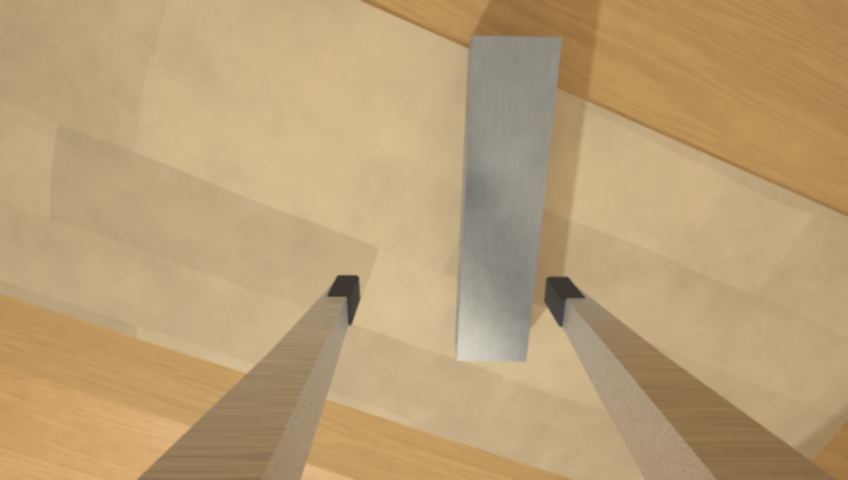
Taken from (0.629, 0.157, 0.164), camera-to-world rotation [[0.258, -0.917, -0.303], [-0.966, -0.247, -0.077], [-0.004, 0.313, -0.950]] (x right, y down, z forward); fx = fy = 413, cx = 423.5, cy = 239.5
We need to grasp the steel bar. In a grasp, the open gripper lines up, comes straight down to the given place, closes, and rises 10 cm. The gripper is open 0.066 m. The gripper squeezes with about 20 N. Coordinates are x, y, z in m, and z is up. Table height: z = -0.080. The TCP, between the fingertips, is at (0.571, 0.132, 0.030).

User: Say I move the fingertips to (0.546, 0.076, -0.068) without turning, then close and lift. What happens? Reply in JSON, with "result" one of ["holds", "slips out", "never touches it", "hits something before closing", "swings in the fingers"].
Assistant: {"result": "hits something before closing"}
